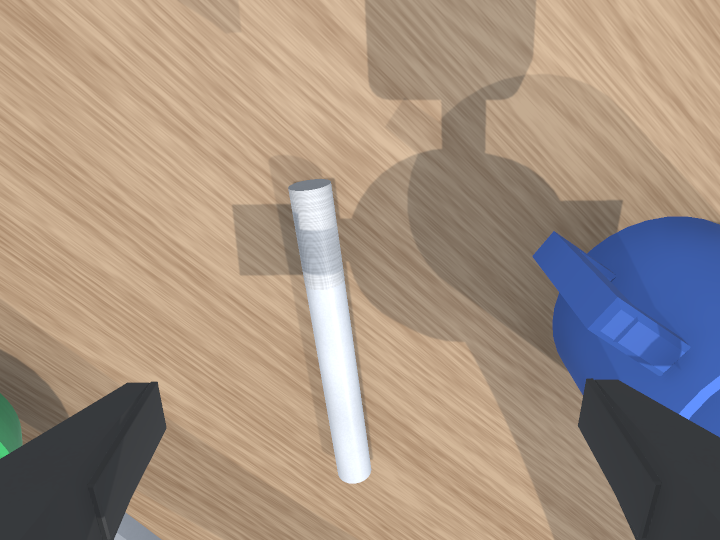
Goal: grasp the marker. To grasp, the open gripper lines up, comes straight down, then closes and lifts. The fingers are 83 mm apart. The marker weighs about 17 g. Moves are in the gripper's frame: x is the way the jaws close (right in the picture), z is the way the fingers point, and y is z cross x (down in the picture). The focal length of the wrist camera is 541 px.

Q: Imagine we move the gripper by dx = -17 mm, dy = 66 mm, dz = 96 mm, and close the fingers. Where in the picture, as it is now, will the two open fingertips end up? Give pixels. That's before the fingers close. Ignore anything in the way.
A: [227, 389] and [429, 388]

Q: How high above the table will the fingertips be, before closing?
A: 23 mm

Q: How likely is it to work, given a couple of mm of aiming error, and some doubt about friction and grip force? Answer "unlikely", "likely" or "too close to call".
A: unlikely

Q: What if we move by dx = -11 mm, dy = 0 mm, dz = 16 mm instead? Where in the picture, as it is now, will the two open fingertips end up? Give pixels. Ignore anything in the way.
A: [136, 361] and [504, 358]

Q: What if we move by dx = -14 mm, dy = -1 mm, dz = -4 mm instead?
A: [85, 411] and [517, 409]

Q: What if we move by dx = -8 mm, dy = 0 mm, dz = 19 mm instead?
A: [159, 352] and [517, 349]

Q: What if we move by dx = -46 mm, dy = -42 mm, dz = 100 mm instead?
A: [108, 120] and [353, 116]

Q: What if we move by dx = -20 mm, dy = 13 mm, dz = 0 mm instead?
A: [75, 454] and [472, 452]

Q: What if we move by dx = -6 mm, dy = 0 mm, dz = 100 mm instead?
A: [239, 235] and [464, 232]

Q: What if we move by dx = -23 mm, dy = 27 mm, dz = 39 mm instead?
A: [143, 397] and [433, 395]
